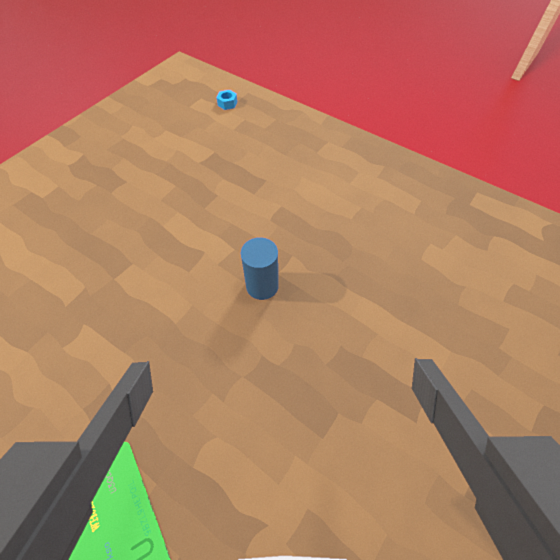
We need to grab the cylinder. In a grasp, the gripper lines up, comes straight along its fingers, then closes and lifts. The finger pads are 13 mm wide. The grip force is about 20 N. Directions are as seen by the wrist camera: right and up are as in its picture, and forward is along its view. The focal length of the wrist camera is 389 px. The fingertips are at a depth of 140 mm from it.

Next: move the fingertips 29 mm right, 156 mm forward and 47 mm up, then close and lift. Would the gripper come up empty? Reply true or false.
true

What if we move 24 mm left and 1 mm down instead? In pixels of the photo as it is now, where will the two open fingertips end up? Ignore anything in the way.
(83, 378) and (344, 375)

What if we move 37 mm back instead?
(104, 411) and (461, 407)

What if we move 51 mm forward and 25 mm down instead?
(185, 402) and (377, 400)

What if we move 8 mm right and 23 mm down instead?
(173, 440) and (435, 437)
